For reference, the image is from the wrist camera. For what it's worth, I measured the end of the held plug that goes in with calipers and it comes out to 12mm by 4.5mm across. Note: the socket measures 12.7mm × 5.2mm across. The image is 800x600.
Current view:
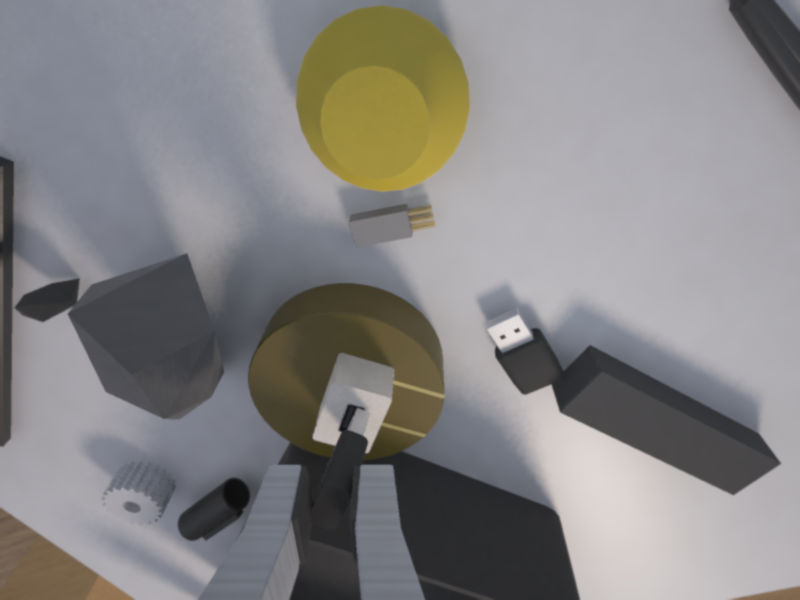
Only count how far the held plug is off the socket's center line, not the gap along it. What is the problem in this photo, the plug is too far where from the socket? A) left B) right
B

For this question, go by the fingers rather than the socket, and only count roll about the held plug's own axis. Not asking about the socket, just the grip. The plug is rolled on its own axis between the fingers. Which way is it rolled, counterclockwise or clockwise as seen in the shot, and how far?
Clockwise, 20.3°

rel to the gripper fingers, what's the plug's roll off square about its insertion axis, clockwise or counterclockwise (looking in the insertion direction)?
clockwise

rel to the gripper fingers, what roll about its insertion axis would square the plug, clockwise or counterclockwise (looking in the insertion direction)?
counterclockwise

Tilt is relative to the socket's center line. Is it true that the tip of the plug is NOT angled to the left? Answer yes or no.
yes

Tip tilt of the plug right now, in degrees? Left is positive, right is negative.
-7.1°
